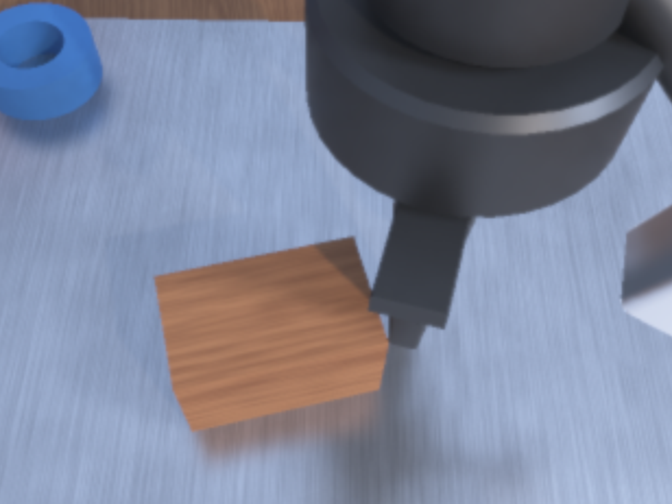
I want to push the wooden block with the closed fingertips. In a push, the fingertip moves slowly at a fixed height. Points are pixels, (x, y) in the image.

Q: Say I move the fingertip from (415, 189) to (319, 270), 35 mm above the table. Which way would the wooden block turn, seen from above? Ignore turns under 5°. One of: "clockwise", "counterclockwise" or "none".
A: none
